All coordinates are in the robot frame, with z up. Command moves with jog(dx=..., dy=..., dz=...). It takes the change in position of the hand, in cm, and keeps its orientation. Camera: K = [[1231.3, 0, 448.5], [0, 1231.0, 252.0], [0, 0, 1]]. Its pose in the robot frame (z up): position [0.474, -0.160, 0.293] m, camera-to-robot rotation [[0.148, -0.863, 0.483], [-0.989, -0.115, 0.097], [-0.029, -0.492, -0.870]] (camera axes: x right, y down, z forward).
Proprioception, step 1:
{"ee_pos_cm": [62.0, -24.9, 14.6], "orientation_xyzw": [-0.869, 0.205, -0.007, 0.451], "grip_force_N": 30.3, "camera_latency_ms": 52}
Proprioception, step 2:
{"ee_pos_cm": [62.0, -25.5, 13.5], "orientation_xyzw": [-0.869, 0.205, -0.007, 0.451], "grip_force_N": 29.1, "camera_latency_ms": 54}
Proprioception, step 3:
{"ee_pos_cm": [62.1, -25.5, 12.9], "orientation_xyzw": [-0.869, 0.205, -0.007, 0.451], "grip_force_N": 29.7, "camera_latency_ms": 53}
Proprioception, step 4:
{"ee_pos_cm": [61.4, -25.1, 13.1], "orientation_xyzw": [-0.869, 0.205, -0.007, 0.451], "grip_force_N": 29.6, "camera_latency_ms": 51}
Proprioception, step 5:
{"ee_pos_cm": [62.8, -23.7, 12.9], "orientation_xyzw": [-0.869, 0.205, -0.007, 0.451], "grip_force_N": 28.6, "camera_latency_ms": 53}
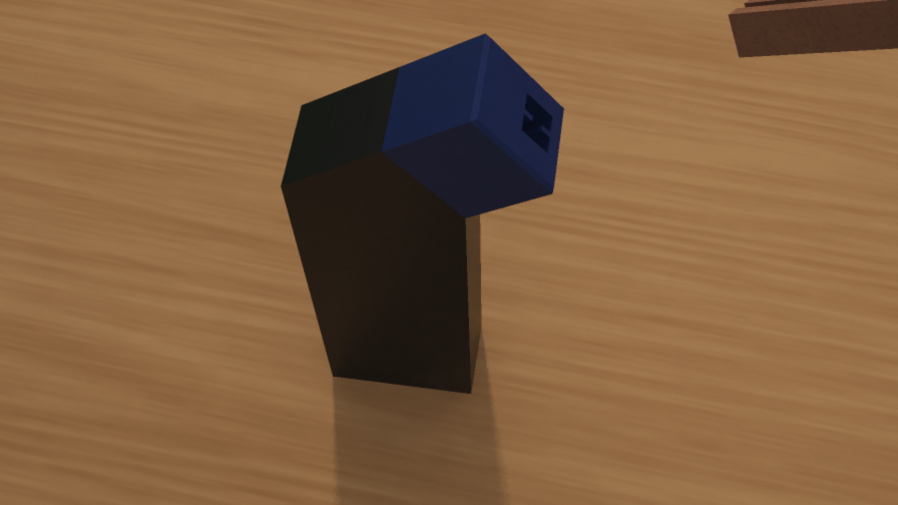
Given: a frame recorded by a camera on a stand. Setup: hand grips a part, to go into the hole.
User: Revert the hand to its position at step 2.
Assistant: jog(dx=-0.8, dy=-1.8, dz=0.6)

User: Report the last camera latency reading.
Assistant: 53 ms
